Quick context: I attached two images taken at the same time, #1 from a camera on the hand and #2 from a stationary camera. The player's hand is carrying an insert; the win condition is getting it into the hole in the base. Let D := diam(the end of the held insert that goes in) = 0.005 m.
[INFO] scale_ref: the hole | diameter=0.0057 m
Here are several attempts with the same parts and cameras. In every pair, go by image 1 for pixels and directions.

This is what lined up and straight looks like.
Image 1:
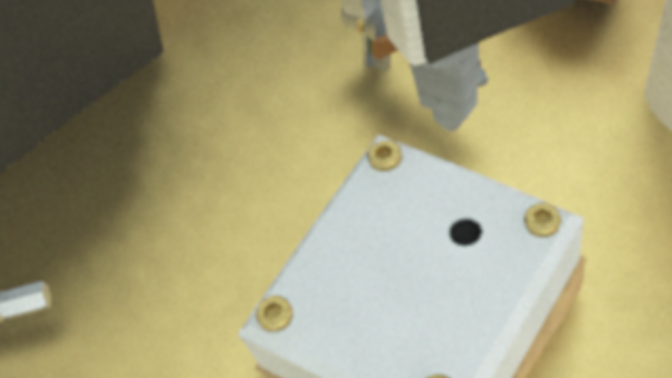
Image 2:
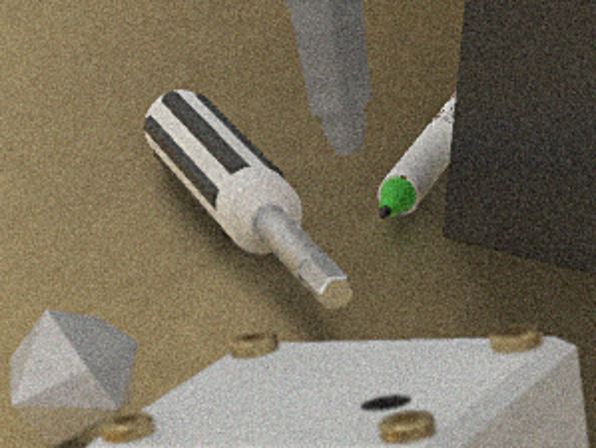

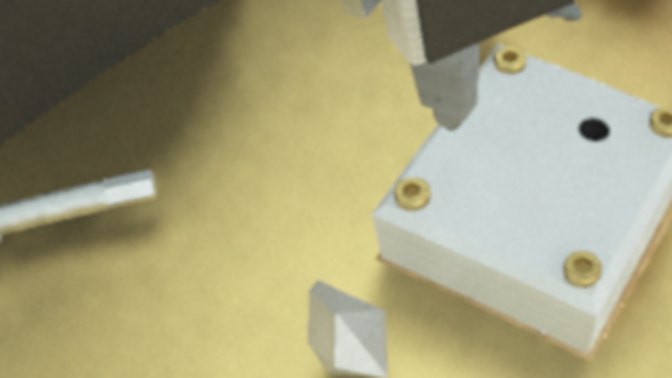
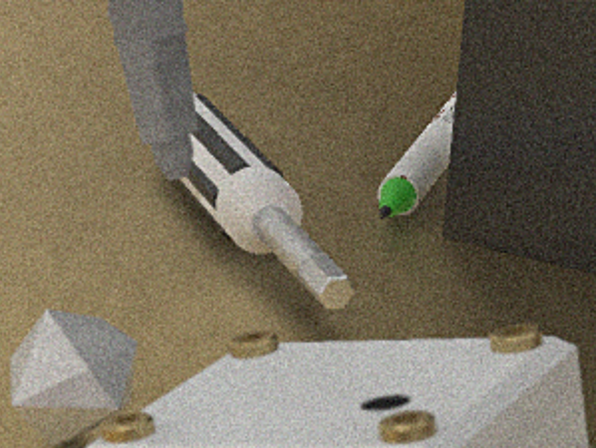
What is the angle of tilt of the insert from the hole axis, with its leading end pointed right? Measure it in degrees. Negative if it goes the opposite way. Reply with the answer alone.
+2

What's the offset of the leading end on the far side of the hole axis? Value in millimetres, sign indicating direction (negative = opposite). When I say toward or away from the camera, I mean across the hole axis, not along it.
-22.4

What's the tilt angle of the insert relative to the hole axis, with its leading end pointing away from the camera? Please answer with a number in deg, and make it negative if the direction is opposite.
+1

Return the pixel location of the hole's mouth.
x=594, y=129

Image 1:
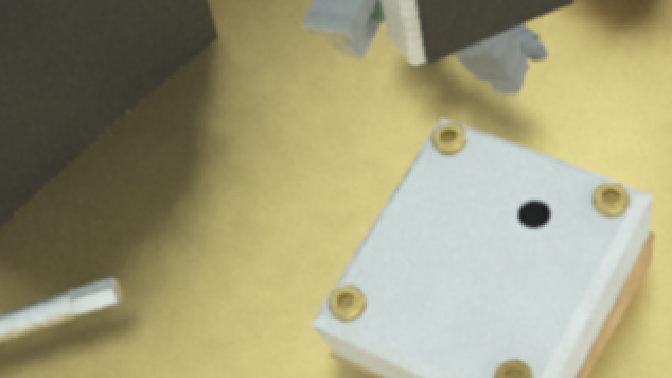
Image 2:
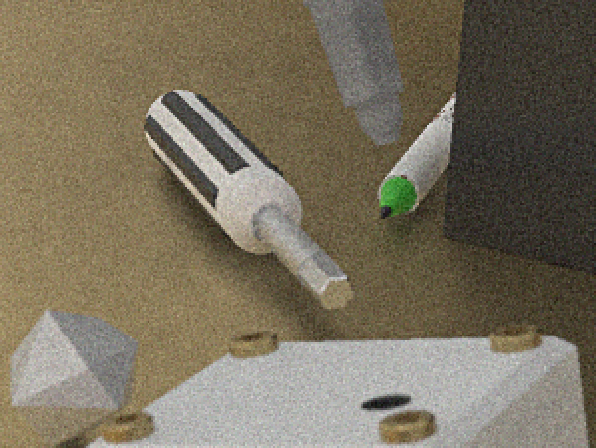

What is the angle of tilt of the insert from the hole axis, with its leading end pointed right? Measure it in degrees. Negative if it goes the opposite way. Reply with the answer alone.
+14

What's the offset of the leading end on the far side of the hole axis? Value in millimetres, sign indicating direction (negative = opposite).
+4.5

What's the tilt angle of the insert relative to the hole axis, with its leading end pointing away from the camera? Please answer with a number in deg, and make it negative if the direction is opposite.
+7

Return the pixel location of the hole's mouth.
x=534, y=214

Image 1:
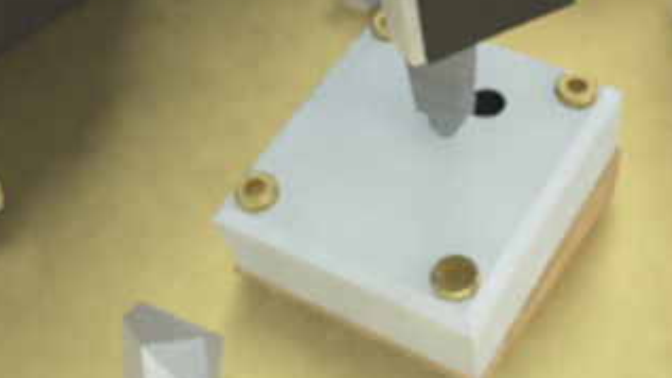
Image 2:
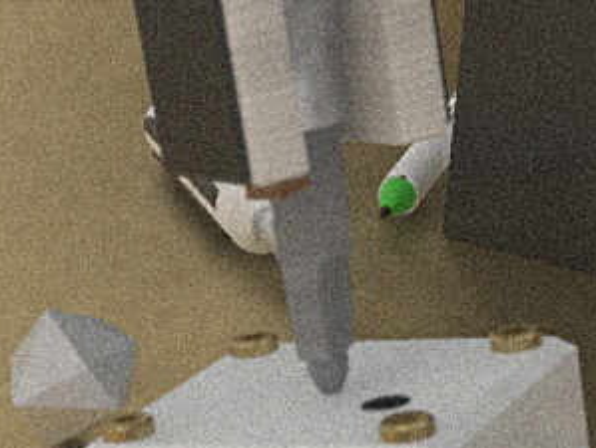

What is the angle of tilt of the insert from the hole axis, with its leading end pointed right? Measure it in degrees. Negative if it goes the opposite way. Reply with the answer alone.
-1

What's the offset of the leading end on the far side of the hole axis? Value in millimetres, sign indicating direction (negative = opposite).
-5.7

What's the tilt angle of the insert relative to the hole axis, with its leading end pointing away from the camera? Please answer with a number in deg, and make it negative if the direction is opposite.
-2

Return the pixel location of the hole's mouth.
x=485, y=102
